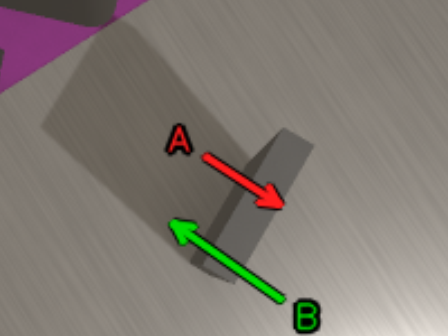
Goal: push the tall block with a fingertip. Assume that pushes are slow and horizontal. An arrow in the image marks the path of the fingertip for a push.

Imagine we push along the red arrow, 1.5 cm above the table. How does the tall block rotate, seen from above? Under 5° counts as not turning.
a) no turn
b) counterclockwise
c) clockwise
c
